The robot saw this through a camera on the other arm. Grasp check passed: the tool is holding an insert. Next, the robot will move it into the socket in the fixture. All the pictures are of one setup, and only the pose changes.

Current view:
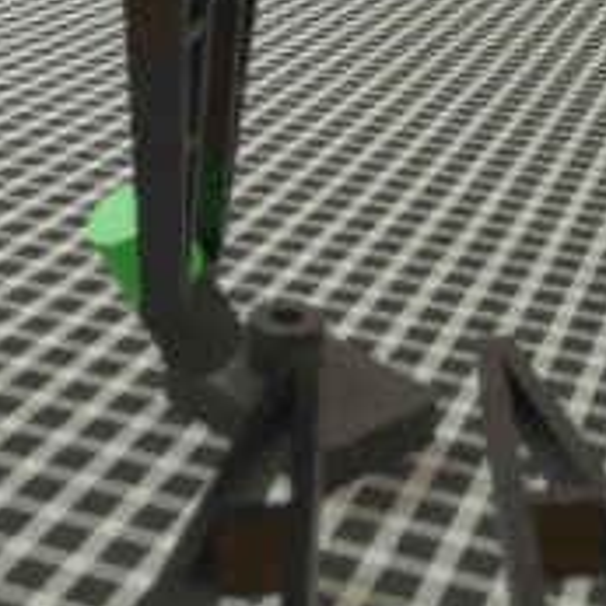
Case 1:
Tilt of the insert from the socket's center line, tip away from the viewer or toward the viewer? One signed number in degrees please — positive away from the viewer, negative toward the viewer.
19
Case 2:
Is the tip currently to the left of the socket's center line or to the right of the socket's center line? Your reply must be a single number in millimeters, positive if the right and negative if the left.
-10.0
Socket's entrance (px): [287, 316]

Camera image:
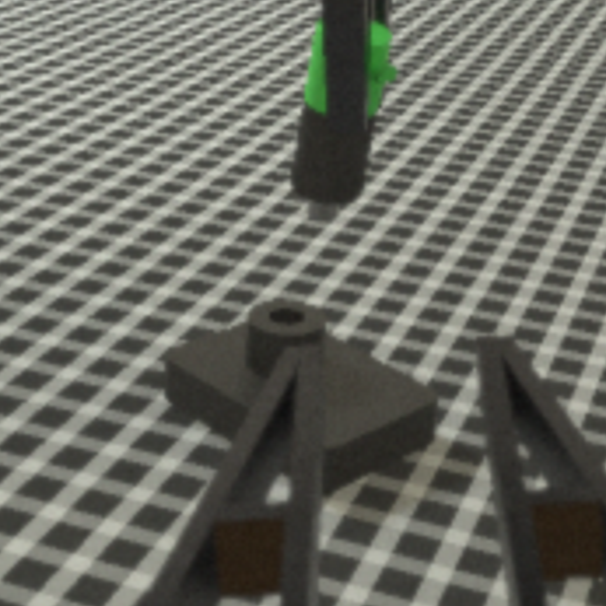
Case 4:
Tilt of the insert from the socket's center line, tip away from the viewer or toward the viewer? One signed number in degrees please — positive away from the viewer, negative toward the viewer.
8
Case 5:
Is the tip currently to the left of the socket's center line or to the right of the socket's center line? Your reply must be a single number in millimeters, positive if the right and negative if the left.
4.6
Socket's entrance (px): [287, 316]

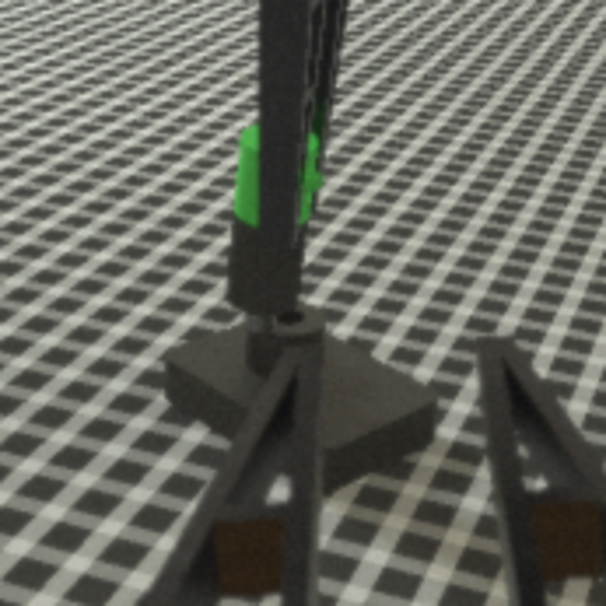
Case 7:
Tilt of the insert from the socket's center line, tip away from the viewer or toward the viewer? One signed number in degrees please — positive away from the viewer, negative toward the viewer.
6
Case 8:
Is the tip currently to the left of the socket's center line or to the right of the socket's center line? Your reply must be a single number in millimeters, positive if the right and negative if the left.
-4.7
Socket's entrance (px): [287, 316]
